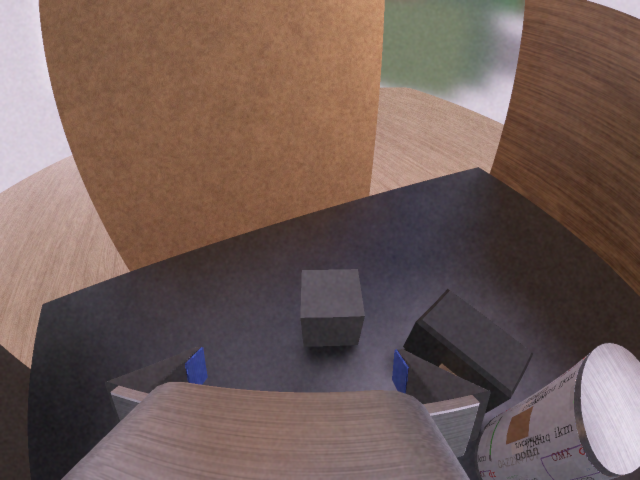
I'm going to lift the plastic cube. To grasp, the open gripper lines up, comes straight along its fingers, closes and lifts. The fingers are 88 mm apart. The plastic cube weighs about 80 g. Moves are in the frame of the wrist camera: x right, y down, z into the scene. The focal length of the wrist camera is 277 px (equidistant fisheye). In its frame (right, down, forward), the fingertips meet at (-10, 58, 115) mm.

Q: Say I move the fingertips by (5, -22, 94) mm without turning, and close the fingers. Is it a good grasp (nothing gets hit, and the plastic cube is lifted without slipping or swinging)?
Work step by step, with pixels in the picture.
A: Open fingertips: (257, 286) and (370, 285)
Their height above the table: 42 mm
Way in: clear.
The fingers overlap it by 15 mm from their tips.
Width at the pads: 44 mm
Once gripped, the pads press on it head-on.
Weight: about 80 g
Center of mass: (330, 308)
The pads can hold that.
Answer: Yes.
